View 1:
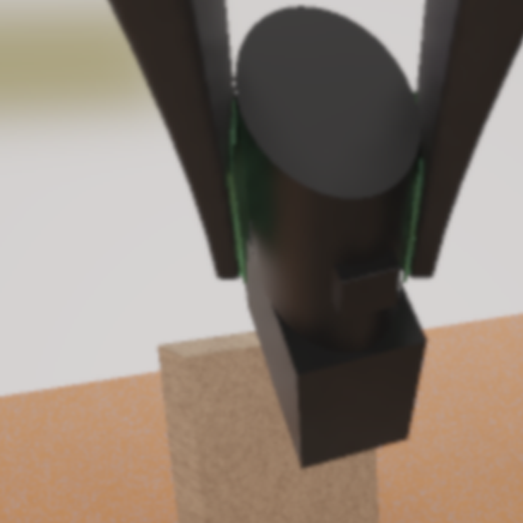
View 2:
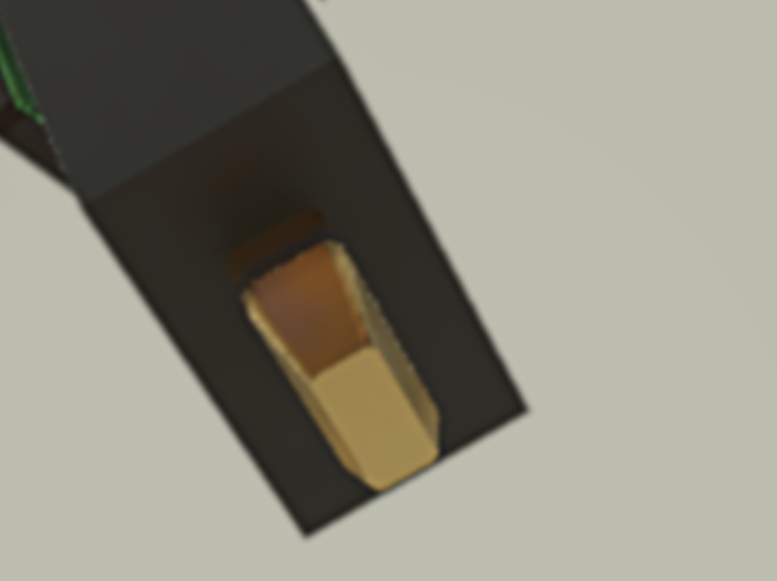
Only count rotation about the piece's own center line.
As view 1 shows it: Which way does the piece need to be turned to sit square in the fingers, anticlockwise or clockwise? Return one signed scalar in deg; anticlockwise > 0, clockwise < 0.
-17.5
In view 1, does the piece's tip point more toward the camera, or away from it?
away
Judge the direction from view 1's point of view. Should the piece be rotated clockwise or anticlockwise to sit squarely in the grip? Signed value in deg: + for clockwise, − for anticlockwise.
17.5
